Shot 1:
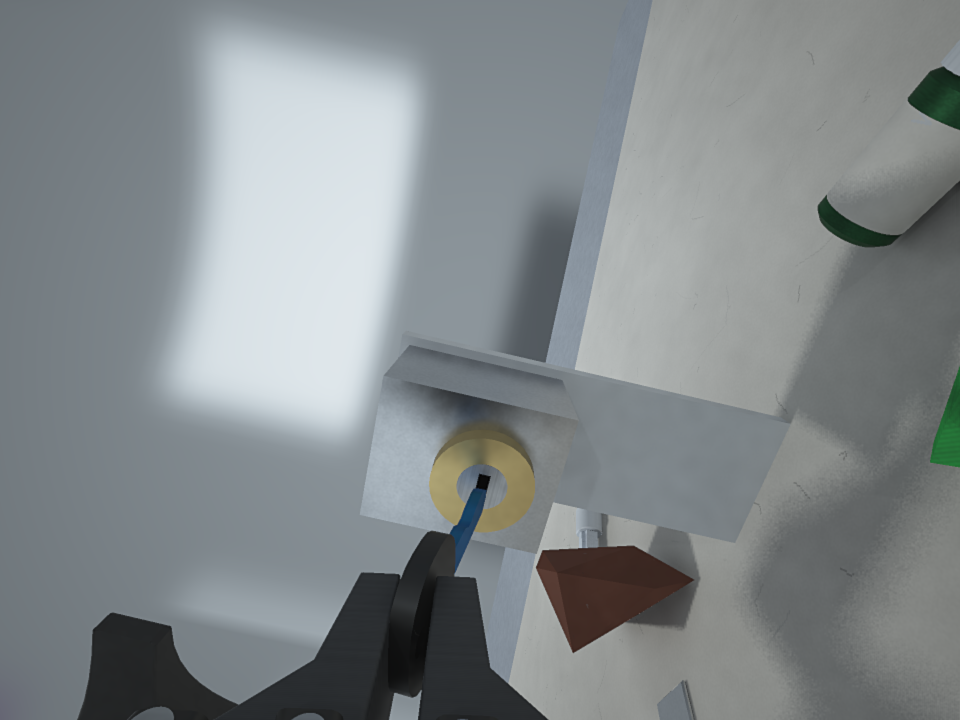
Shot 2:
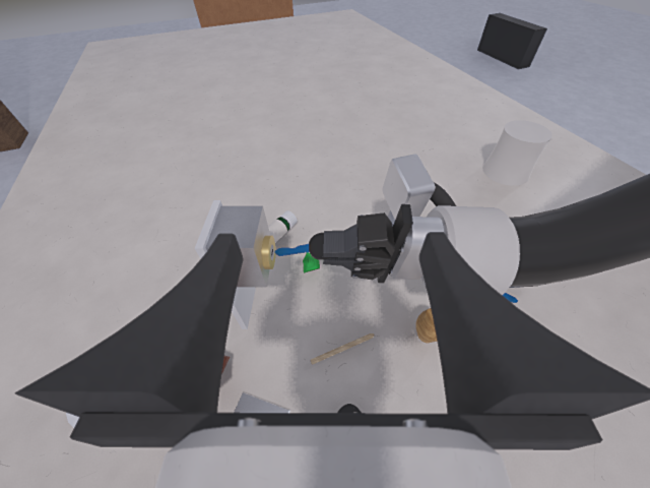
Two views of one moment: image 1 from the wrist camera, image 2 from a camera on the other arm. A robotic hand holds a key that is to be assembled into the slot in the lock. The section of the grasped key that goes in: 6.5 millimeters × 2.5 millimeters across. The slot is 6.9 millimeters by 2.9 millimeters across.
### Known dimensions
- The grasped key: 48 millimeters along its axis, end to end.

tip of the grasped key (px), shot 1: [481, 492]
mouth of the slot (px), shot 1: [481, 487]
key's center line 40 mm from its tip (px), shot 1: [419, 619]
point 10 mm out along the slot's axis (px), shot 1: [479, 511]
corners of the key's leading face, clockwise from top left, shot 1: [476, 488], [486, 490], [485, 497], [475, 495]
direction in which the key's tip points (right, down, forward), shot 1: [0.23, -0.22, 0.95]
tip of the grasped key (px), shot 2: [275, 252]
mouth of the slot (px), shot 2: [272, 252]
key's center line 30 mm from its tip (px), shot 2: [313, 247]
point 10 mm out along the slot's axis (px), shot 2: [285, 252]
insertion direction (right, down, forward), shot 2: [-1.00, 0.00, 0.03]
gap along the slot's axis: 2 mm
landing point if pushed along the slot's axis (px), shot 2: [272, 252]
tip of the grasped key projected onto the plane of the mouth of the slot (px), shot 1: [481, 487]

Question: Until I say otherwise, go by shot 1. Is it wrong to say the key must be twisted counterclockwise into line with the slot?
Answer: Yes

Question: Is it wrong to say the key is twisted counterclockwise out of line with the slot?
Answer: No

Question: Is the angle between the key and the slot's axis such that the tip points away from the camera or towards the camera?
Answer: away

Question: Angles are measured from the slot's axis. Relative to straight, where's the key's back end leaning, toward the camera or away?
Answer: It's leaning toward the camera.

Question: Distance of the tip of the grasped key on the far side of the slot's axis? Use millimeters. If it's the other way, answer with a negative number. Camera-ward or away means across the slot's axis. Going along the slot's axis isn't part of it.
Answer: 0

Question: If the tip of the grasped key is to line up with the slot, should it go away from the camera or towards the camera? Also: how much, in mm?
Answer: 0 mm

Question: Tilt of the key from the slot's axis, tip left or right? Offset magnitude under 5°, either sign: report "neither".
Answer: right
